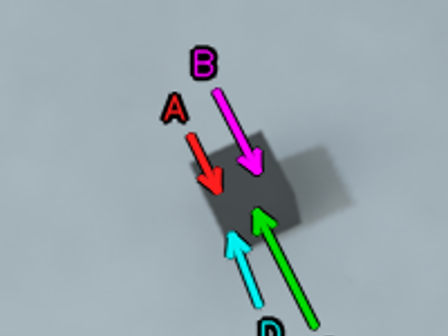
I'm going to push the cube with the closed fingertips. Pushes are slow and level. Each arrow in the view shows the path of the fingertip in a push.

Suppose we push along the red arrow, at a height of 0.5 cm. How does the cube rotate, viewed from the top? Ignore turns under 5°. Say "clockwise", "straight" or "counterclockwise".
counterclockwise
